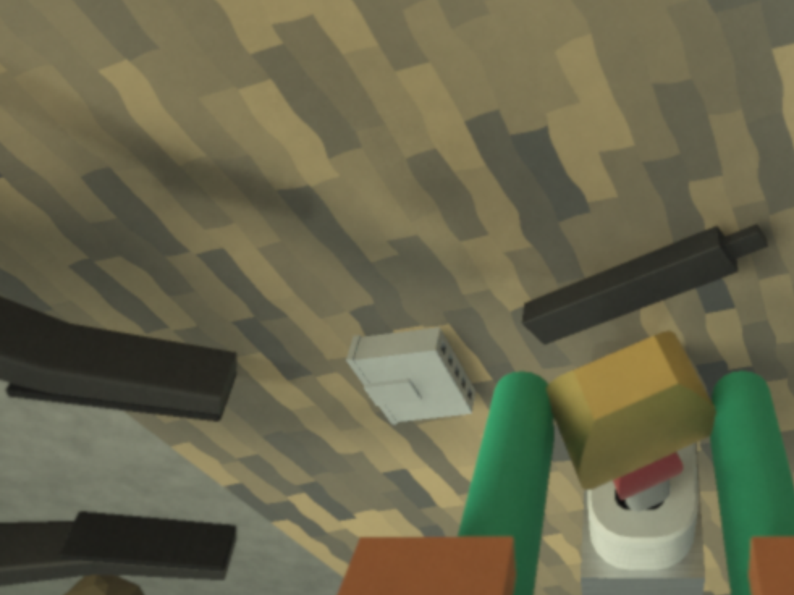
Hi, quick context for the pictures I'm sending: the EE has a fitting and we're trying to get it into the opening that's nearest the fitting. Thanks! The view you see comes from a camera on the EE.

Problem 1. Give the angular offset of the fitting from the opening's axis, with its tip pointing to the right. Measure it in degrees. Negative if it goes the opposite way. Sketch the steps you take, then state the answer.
Tip at [647, 493]
50 mm back along its center line: [633, 418]
If it were straight, that would be at [651, 376]
The difference has a component of 17.0 px to the left
At about 4.82 px/mm, that's 17.0 / 4.82 = 3.5 mm
Its tail end leans asin(3.5 / 50) = 4° that way, so its tip points to the right
So: 4
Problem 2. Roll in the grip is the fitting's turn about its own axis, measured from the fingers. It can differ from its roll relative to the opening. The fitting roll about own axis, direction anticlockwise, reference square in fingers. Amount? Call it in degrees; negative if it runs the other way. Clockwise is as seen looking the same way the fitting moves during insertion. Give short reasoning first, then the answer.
Across its tip, its midline runs from [627, 502] to [667, 484]
Square in the fingers, that would run from [625, 493] to [669, 492]
So it's rolled about 23° anticlockwise
So: 23
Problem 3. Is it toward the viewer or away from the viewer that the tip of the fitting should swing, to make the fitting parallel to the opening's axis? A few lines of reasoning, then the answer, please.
Tip at [647, 493]
50 mm back along its center line: [633, 418]
If it were straight, that would be at [651, 376]
The difference has a component of 39.5 px toward the viewer
At about 4.07 px/mm, that's 39.5 / 4.07 = 9.7 mm
Its tail end leans asin(9.7 / 50) = 11° that way, so its tip points away from the viewer
So: Toward
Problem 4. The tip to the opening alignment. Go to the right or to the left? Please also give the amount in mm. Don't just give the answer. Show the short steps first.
Tip at [647, 493], opening at [639, 494]
Gap along the axis ≈ 1.2 mm
Pushed straight in, it lands at [647, 495]
Its miss has a component of 7.9 px to the right
Scale that way ≈ 3.93 px/mm
Offset = 7.9 / 3.93 = 2.0 mm
So: Left, 2.0 mm
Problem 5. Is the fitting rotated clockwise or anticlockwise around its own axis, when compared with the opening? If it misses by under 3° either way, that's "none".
Anticlockwise
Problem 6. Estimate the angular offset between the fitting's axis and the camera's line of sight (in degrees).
17°
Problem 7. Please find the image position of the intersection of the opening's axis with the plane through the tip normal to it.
[639, 492]
